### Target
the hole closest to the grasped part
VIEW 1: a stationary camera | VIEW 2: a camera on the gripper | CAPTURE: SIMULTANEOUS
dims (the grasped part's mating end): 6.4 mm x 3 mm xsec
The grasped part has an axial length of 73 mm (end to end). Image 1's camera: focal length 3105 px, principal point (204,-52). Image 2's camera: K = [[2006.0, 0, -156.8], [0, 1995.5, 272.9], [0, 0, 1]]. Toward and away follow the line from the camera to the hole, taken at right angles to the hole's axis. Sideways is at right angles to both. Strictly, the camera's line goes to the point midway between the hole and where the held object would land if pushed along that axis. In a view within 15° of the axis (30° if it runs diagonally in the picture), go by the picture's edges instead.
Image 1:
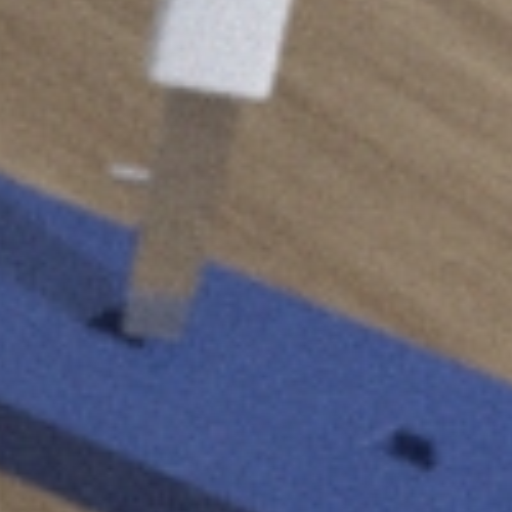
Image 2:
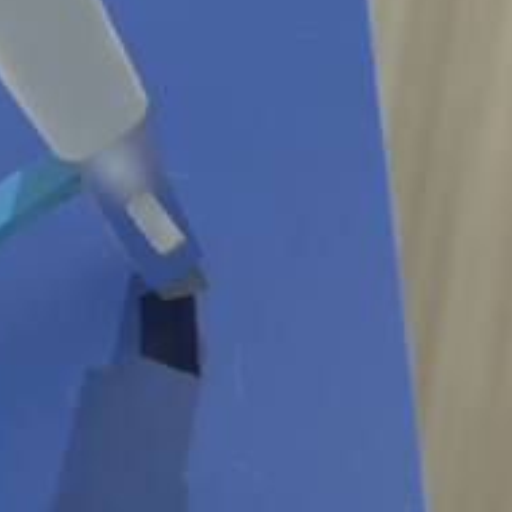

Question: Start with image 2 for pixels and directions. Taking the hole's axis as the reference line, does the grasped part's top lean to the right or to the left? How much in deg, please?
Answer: left, 19°

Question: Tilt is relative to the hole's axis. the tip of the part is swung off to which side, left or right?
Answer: right

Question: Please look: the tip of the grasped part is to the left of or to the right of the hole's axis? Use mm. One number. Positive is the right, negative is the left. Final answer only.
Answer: -1.4

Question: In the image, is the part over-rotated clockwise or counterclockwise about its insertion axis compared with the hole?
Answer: counterclockwise

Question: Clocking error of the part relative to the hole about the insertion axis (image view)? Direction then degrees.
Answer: CCW 29 deg

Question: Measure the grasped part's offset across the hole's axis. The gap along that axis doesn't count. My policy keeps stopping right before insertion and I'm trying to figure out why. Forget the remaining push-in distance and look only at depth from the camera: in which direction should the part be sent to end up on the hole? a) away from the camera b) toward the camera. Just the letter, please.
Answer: b

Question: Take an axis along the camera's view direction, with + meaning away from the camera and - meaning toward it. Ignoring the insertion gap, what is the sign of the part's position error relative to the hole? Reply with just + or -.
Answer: +

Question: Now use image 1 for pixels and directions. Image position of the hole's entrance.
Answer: (120,324)

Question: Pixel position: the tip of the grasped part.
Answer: (151,331)

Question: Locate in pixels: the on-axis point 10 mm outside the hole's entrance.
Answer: (121,257)

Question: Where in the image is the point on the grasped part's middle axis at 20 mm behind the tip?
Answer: (187,163)

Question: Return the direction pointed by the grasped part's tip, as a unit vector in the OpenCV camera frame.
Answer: [-0.20, 0.92, 0.35]

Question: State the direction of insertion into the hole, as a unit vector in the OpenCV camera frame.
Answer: [-0.03, 0.78, 0.63]

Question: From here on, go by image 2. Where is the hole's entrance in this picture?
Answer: (168,324)

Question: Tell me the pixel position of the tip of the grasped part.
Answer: (167,268)

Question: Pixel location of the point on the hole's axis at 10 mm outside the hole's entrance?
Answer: (192,263)

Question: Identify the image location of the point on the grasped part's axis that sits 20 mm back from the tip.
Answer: (95,137)

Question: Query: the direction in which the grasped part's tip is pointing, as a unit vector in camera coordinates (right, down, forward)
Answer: [0.35, 0.38, 0.85]

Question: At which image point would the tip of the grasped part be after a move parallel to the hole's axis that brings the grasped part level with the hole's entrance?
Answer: (165,273)

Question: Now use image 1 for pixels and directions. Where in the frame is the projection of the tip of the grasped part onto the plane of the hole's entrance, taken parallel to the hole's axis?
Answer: (150,337)
